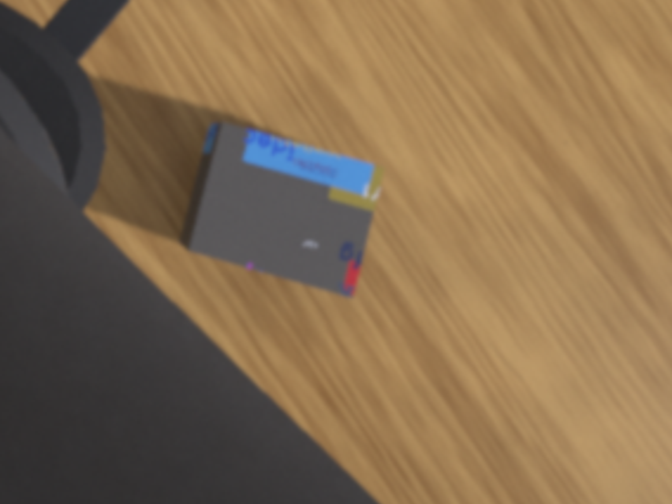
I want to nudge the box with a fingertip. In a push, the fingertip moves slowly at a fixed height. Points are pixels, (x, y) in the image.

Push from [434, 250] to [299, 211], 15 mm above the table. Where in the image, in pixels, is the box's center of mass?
[278, 206]

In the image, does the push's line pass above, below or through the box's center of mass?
Through it

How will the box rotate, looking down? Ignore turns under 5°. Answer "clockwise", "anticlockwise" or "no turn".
no turn
